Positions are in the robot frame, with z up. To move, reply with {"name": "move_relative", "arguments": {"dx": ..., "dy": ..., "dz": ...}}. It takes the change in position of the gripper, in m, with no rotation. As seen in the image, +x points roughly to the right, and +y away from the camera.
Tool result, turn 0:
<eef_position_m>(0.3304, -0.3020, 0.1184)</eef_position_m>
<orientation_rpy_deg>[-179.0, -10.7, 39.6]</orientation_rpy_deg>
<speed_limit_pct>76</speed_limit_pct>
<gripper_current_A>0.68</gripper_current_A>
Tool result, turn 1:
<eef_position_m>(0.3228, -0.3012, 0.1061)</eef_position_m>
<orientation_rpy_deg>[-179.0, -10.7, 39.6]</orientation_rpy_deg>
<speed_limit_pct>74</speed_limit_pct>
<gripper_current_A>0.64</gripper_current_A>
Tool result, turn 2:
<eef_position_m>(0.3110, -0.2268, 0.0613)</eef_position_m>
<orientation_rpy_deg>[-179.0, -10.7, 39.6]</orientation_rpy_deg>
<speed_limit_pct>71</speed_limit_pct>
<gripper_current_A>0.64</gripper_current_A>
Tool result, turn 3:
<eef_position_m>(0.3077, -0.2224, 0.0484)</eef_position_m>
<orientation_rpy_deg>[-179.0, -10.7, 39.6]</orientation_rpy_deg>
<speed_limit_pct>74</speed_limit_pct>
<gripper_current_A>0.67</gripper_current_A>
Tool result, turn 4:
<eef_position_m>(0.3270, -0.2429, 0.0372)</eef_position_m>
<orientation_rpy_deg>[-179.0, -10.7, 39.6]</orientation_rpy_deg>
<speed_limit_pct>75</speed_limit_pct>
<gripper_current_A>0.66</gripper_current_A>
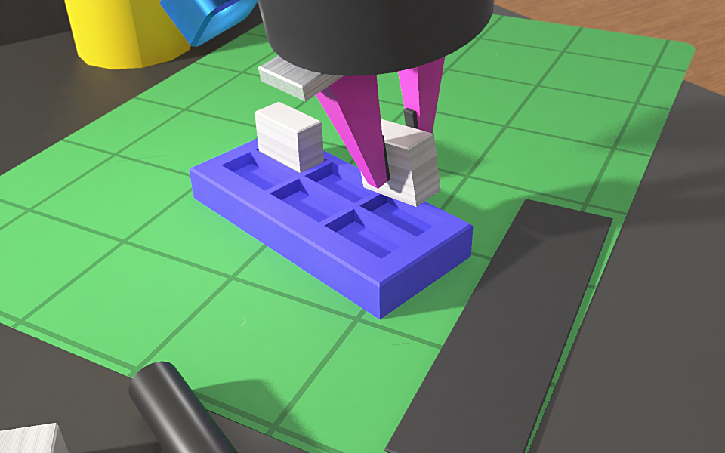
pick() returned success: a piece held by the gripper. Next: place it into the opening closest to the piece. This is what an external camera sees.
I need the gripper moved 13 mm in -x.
{"name": "move_relative", "arguments": {"dx": -0.0130, "dy": 0.0000, "dz": 0.0000}}

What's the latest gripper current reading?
0.66 A

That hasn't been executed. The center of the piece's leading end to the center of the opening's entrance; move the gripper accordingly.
{"name": "move_relative", "arguments": {"dx": -0.0005, "dy": -0.0030, "dz": -0.0092}}
